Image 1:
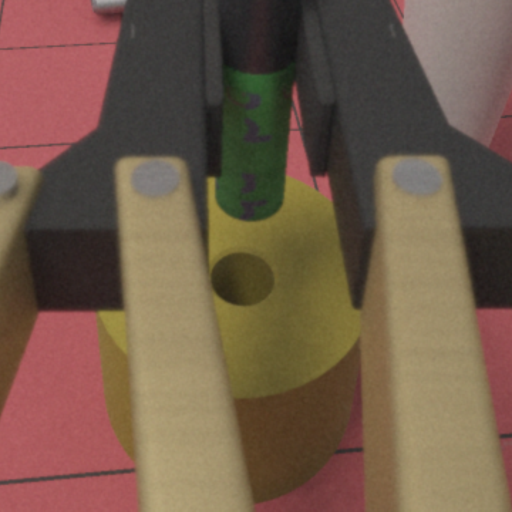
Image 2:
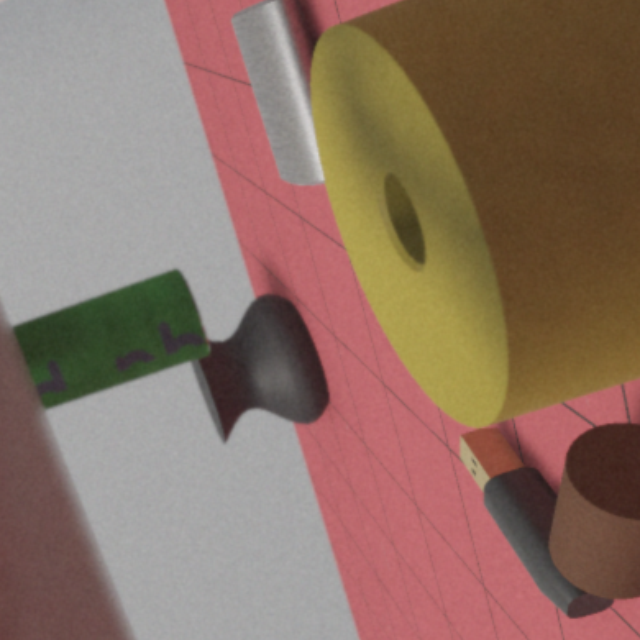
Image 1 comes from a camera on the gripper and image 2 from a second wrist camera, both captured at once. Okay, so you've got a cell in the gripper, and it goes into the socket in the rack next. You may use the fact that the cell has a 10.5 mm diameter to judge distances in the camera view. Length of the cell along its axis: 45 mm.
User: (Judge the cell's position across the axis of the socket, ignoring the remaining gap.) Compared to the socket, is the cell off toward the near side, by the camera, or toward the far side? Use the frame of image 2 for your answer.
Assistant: Toward the near side, 4.4 mm.

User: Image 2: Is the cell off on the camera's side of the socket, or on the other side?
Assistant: the camera's side

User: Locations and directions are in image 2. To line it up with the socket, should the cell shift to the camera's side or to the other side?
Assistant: the other side

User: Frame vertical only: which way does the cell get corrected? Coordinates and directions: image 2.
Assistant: Toward the top

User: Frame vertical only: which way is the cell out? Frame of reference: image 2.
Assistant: Toward the bottom

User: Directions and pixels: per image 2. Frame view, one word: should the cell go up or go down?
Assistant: up
